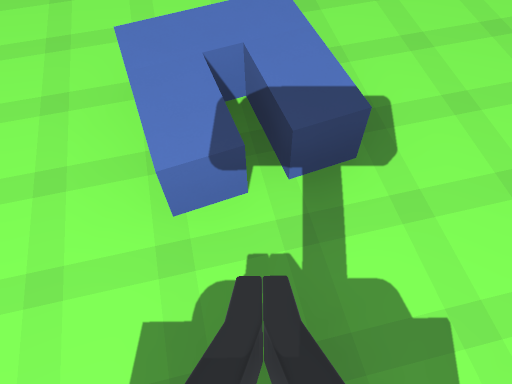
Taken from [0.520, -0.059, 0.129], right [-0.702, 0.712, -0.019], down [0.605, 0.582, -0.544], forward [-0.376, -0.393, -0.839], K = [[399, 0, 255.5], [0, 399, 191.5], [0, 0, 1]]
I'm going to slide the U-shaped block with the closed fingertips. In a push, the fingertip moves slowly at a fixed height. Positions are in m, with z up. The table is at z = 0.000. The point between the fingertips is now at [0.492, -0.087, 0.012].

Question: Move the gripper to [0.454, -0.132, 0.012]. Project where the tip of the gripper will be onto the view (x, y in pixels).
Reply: [247, 141]

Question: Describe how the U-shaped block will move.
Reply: It slides along with almost no turn.

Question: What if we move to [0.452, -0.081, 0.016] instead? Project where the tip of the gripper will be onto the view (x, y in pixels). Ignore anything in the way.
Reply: [363, 215]
